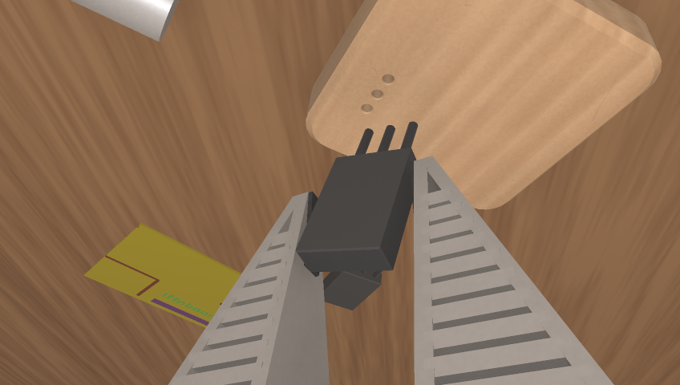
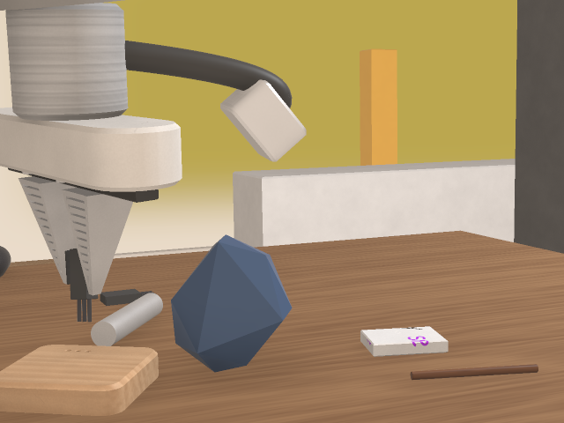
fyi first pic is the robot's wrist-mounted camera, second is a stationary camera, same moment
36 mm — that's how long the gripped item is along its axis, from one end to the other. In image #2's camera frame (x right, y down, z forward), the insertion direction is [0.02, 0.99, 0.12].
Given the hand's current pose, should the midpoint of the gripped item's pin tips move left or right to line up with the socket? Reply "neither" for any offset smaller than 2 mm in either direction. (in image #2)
left
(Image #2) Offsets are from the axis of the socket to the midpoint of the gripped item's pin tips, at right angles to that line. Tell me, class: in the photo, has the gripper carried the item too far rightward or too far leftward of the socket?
It has carried it too far rightward.
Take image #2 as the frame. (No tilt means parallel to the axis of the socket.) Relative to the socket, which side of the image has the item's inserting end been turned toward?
Left
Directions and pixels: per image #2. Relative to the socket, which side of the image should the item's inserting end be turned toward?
Right
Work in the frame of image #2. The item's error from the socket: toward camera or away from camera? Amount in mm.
Toward camera, 3 mm.
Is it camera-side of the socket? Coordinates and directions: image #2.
Yes.
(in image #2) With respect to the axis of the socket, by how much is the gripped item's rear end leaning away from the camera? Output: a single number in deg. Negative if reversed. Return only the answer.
11
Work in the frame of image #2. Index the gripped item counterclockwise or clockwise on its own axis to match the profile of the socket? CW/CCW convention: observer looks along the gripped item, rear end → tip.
counterclockwise
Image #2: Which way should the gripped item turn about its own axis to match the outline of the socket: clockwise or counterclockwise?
counterclockwise
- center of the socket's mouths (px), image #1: [377, 94]
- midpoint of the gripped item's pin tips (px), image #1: [390, 128]
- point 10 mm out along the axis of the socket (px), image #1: [374, 124]
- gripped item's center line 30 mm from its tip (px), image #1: [351, 236]
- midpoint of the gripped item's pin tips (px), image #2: [84, 321]
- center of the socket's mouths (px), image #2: [77, 350]
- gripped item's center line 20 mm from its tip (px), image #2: [83, 280]
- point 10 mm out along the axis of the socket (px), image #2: [77, 330]
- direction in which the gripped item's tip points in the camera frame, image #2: [0.04, 1.00, -0.08]
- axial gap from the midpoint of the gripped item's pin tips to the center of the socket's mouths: 15 mm
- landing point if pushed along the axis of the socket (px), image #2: [85, 351]
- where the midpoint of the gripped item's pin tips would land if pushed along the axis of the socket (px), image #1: [393, 83]
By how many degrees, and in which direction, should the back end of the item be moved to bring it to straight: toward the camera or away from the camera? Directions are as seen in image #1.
2°, away from the camera
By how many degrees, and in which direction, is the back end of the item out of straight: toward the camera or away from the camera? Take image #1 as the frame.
2°, toward the camera
